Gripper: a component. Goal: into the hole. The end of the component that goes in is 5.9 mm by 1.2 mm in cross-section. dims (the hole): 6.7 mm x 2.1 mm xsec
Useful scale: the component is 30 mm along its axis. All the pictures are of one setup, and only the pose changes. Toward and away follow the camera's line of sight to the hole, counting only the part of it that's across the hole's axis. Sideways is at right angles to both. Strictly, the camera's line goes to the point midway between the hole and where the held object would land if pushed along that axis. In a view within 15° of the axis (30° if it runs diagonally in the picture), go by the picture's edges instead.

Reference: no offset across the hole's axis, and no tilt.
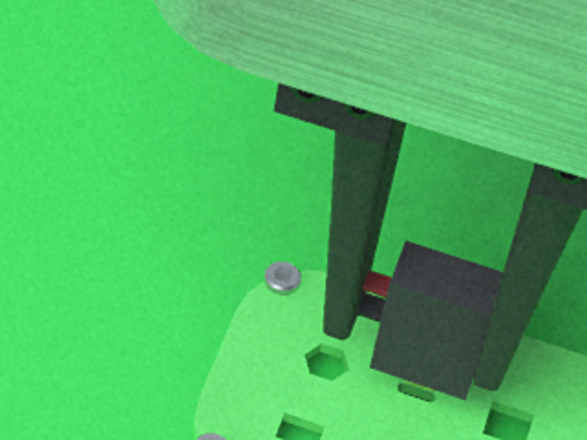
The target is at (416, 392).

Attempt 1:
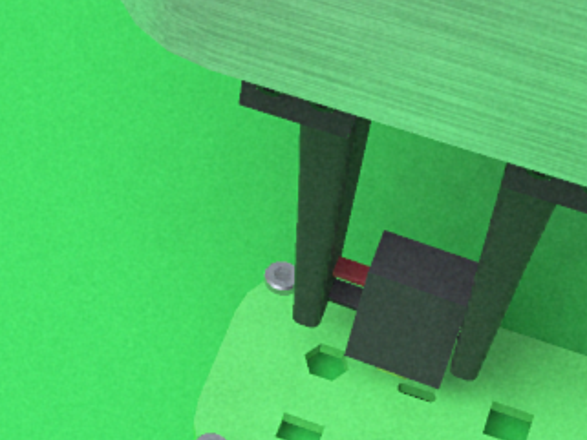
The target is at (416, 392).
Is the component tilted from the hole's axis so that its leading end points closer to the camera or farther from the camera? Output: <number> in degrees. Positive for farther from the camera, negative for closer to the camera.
0
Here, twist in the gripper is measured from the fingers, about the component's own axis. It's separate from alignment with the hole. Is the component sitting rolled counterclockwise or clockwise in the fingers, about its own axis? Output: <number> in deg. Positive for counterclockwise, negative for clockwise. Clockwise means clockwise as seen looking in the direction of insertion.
0
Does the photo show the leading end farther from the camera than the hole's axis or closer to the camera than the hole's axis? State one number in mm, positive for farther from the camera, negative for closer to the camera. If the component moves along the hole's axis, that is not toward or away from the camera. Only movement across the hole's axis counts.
1.2
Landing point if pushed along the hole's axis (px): (390, 379)

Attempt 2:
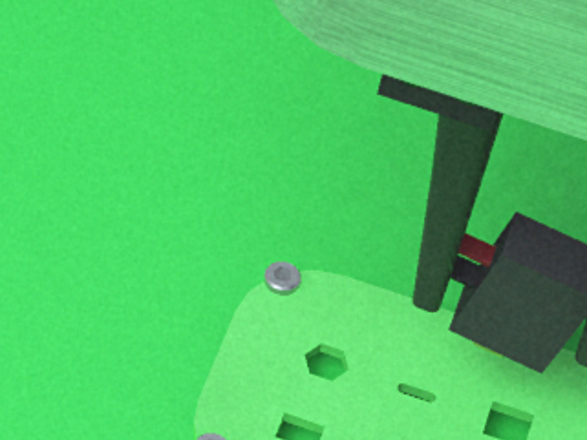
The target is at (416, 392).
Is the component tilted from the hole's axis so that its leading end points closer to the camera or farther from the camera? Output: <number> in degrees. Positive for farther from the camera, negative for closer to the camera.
2
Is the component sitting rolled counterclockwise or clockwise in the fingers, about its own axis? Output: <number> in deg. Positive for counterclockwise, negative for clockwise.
0
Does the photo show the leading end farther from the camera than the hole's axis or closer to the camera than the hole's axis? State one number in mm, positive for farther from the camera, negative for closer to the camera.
4.1
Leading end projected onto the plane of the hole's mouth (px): (475, 390)

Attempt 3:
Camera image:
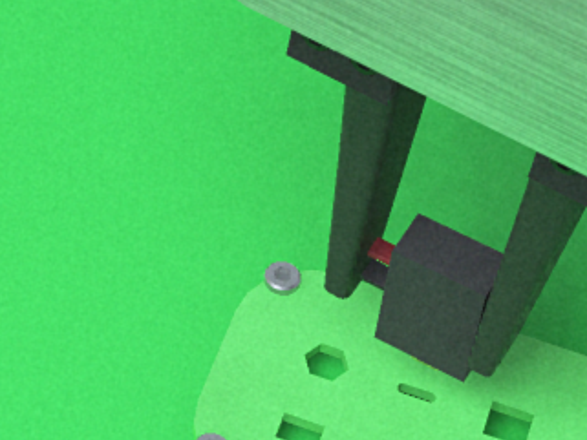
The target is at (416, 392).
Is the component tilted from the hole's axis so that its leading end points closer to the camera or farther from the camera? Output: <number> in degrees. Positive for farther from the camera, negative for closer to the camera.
0
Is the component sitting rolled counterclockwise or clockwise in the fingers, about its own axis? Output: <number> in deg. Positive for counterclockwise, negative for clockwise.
0
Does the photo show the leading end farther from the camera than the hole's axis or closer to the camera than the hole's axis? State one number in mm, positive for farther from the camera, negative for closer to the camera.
3.3
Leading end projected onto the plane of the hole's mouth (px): (421, 378)

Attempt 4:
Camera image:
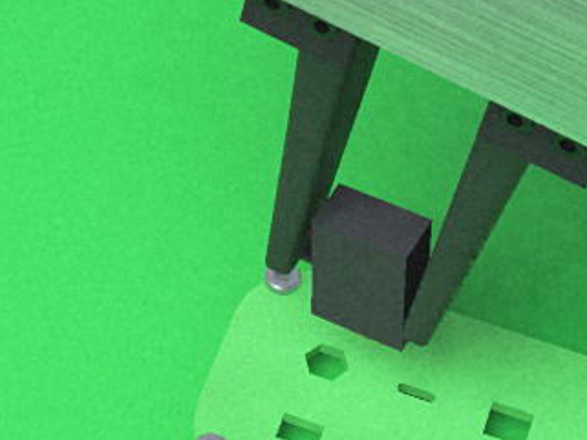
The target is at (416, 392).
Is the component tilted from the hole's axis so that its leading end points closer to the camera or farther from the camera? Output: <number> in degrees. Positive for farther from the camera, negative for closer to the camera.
-1
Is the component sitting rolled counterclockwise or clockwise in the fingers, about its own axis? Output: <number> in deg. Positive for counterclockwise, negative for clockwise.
-2
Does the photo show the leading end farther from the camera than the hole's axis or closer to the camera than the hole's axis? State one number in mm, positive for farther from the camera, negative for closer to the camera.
1.1
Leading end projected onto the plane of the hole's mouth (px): (359, 371)

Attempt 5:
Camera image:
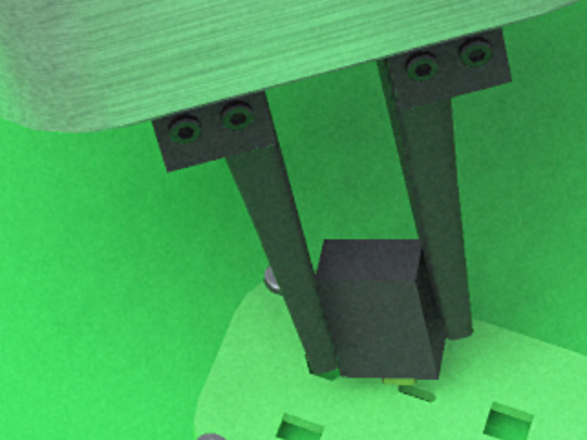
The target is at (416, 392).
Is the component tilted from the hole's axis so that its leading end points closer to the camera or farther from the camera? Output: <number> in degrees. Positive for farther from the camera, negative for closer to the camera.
-3
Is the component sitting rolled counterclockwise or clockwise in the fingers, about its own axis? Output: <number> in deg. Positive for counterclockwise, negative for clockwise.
-21
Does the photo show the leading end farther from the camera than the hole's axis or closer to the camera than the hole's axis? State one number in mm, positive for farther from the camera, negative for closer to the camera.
0.3
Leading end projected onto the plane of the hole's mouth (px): (398, 386)

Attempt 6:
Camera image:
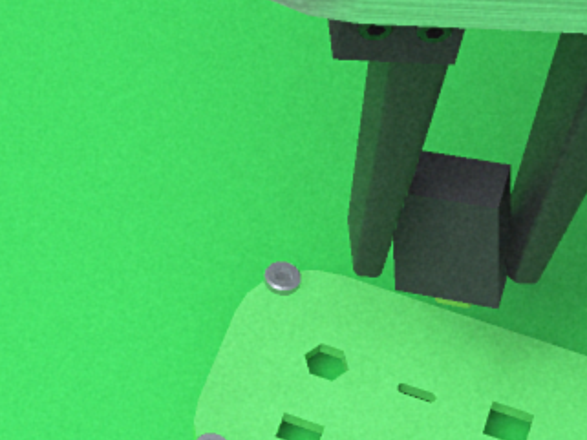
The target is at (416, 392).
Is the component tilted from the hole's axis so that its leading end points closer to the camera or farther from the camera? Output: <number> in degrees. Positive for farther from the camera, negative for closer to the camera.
-1
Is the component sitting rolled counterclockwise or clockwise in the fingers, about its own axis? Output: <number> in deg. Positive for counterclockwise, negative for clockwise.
-20
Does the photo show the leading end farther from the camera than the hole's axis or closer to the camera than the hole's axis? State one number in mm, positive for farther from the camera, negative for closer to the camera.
-0.1
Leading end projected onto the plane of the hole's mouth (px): (427, 396)
